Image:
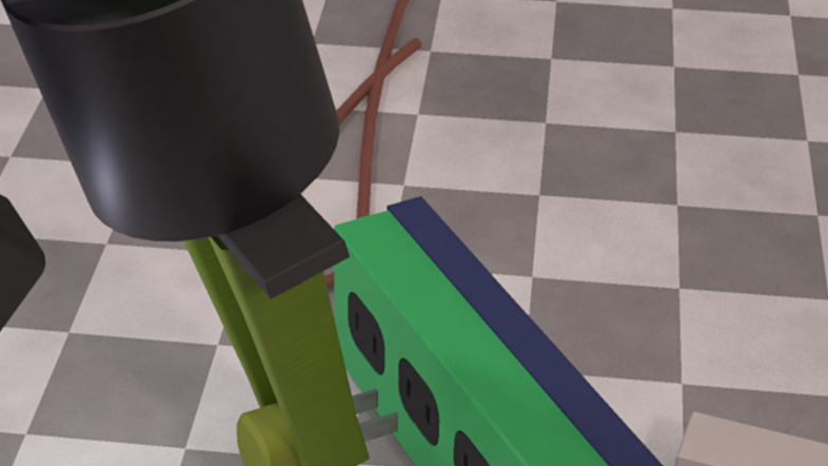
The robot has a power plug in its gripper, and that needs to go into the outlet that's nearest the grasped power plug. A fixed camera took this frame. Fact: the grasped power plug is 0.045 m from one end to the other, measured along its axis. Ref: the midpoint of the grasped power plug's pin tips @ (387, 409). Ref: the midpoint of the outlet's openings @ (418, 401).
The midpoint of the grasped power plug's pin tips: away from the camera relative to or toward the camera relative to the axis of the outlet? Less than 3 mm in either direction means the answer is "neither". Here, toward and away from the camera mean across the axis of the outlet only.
neither

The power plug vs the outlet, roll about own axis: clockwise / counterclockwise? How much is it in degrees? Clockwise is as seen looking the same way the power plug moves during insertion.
counterclockwise, 3.0°

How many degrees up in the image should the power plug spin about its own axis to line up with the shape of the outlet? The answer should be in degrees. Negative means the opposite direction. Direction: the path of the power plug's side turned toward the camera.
-3.0

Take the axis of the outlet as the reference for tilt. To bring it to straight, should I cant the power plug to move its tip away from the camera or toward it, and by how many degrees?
Tip toward the camera, 2.4°

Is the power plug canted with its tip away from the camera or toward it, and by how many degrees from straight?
Tip away from the camera, 2.4°

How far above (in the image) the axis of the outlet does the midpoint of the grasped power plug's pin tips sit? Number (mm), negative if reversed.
+0.6

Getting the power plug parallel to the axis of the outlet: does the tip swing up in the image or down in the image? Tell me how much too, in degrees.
up, 0.6°

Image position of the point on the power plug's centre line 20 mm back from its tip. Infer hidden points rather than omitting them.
(327, 428)

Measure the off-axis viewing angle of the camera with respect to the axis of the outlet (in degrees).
69.3°

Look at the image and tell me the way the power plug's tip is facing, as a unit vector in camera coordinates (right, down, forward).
[0.89, -0.24, 0.38]

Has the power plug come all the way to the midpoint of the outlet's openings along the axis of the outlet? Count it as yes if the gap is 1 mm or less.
no

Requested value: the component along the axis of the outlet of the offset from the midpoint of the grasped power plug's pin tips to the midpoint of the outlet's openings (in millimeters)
10.3 mm

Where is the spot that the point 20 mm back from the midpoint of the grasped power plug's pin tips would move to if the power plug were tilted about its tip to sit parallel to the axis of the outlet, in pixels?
(326, 429)

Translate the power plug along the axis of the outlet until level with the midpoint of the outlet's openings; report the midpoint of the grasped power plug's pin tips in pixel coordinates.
(418, 399)
